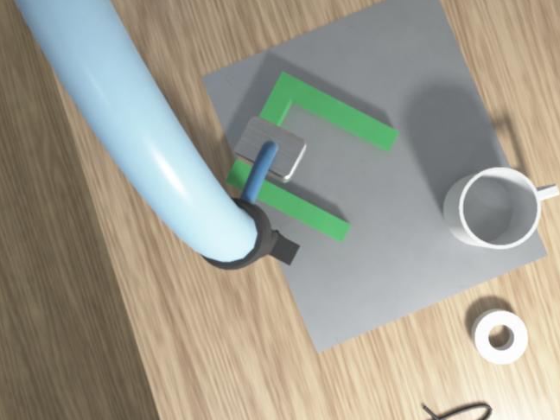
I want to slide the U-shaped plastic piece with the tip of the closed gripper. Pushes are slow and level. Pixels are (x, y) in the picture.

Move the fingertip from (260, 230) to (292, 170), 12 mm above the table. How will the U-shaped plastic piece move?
It slides along with almost no turn.
